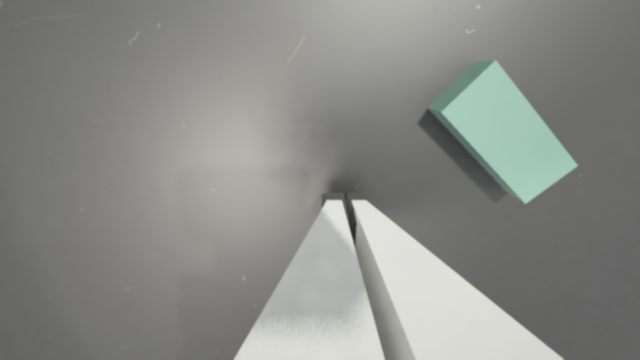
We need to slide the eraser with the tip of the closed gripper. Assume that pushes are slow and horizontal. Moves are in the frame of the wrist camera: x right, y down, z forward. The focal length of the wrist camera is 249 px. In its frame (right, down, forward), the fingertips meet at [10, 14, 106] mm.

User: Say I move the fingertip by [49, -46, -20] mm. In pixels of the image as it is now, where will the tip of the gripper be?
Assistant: [493, 86]

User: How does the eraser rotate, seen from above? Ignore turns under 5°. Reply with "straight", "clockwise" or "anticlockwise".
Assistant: clockwise

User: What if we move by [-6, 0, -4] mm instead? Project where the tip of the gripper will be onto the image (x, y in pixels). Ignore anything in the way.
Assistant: [329, 214]

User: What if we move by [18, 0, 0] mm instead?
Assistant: [385, 213]
